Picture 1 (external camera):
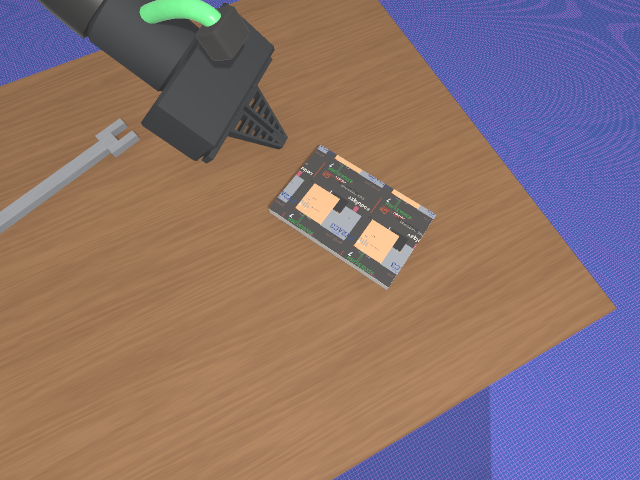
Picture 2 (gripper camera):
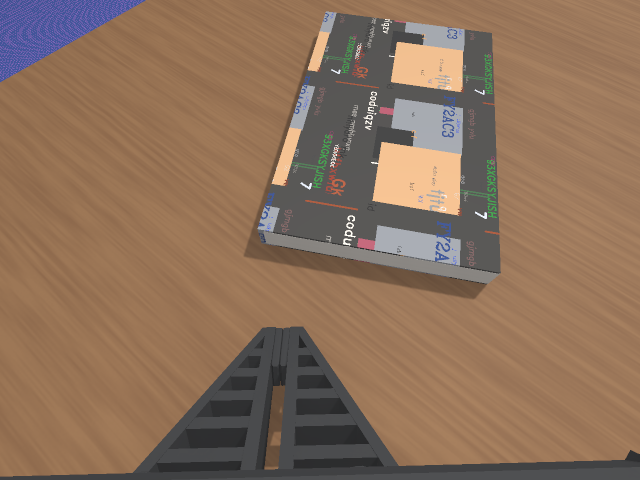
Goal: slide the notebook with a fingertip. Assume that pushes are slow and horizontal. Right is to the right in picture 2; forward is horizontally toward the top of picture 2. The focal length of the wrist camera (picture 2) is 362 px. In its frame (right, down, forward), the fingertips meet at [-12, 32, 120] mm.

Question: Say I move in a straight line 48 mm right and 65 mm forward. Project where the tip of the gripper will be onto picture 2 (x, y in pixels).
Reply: [405, 180]

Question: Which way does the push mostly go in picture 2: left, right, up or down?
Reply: up

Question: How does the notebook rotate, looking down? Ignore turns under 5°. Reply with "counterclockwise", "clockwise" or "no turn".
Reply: counterclockwise

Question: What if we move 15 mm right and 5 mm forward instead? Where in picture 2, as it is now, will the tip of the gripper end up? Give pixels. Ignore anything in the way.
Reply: [328, 321]

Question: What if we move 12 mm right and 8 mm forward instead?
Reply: [319, 312]

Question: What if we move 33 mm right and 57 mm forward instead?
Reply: [371, 196]
